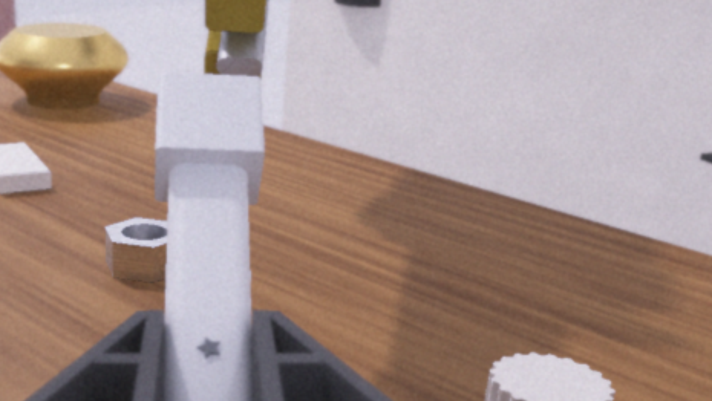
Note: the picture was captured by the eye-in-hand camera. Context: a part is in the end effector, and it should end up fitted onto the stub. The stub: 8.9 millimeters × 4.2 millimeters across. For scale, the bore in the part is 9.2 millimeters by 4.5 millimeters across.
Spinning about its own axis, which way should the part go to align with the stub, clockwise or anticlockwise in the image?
It should go anticlockwise.
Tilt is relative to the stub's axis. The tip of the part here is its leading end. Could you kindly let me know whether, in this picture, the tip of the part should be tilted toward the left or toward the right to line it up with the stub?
The tip should be tilted toward the right.
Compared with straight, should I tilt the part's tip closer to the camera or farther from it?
Farther from the camera.
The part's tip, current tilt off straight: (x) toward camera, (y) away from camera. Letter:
x
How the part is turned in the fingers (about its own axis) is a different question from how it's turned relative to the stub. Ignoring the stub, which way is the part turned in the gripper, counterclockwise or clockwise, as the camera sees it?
It's turned clockwise in the gripper.
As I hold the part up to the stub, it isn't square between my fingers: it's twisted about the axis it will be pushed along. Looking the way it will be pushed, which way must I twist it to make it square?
Counterclockwise
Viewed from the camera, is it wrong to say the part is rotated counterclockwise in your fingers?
Yes
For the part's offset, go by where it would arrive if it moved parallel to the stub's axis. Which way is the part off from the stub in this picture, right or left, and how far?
Left, 5.0 mm
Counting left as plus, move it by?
-5.0 mm
